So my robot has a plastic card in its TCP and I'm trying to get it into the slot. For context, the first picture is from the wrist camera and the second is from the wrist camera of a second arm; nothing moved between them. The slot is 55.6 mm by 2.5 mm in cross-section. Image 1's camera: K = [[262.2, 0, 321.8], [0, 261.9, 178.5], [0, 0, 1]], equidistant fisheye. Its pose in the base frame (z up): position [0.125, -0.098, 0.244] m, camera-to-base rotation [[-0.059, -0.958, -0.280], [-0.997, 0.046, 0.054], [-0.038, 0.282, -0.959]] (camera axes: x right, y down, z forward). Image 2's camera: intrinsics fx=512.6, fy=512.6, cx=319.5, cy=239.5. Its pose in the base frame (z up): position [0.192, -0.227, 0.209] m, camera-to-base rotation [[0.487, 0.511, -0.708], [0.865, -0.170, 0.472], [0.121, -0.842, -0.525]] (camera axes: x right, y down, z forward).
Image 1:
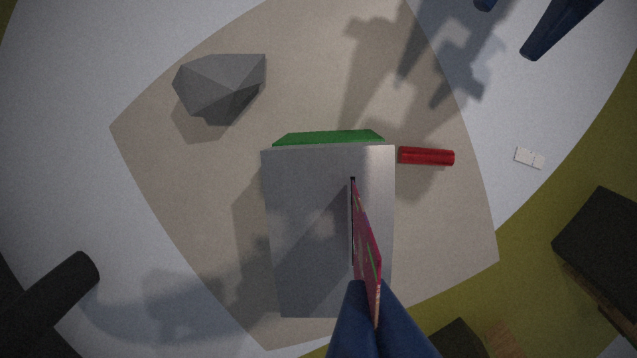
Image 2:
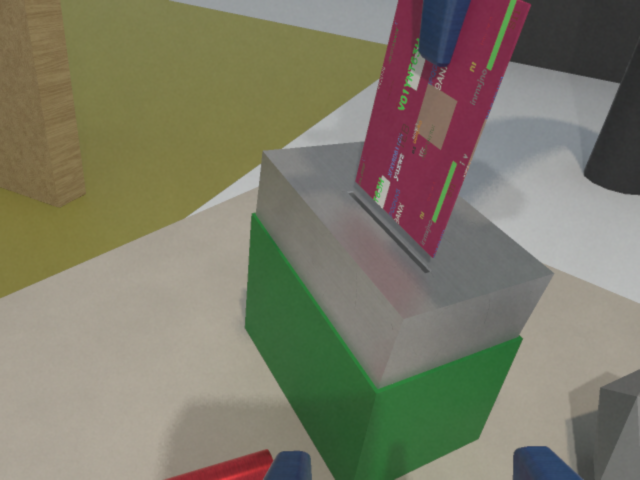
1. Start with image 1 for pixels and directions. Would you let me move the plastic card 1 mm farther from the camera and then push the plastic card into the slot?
Yes. It's already straight, so go ahead.
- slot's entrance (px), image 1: [353, 224]
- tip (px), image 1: [353, 227]
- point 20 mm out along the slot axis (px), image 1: [356, 238]
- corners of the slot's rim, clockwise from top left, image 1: [350, 177], [355, 177], [356, 265], [352, 266]
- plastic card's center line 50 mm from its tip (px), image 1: [362, 275]
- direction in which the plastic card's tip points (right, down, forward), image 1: [0.04, -0.19, 0.98]
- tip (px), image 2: [391, 216]
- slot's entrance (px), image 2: [385, 228]
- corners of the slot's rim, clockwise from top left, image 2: [348, 192], [353, 191], [430, 270], [425, 272]
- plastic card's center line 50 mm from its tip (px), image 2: [427, 94]
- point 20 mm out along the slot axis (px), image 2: [398, 185]
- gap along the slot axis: 6 mm
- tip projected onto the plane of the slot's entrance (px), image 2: [387, 228]
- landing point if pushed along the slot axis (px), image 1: [353, 223]
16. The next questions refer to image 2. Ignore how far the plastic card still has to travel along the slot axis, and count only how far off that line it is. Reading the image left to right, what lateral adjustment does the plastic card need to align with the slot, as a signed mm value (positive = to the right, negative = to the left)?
-1 mm
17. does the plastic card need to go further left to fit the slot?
yes
